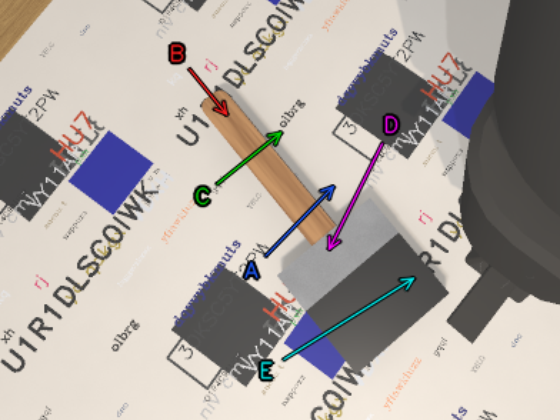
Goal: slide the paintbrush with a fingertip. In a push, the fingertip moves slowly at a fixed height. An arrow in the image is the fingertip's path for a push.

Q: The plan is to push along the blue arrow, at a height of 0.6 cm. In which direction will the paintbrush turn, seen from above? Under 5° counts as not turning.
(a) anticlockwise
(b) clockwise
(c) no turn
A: b
